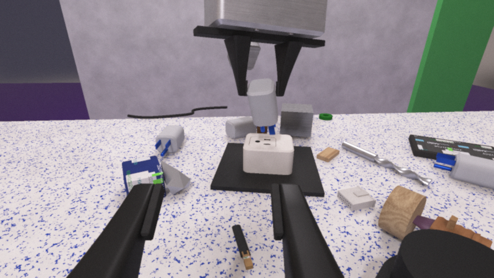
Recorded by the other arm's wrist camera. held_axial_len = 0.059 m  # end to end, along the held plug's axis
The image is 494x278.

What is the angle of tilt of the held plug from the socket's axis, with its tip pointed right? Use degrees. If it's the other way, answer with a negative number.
10
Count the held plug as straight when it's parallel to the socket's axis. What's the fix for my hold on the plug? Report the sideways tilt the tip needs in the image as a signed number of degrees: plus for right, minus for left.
-10°
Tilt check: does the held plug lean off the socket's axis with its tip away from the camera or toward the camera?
away
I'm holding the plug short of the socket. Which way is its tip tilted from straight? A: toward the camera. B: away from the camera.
B
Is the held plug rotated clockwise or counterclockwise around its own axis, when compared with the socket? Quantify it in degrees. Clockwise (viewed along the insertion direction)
Hard to tell from this view: somewhere between 23° clockwise and 9° counterclockwise. I'd look again from closer, or from another side.
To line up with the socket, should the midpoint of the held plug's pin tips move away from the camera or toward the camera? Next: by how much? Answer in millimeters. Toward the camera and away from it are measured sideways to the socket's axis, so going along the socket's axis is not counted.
Hard to tell from this view: probably between 0.0 mm and 12.0 mm away. A closer look or another angle would help.
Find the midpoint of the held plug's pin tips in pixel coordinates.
(268, 131)
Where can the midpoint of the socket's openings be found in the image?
(262, 141)
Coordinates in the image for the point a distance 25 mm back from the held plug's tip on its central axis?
(265, 113)
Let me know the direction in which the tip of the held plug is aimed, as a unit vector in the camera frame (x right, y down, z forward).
[0.19, 0.72, 0.66]
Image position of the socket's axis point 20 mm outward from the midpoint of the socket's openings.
(263, 125)
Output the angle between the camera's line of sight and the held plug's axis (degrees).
49
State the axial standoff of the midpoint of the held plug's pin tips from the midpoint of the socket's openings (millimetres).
14.4
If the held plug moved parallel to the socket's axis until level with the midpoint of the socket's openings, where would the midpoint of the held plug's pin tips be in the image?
(267, 142)
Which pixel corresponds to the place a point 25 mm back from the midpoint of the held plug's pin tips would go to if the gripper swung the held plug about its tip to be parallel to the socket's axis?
(269, 109)
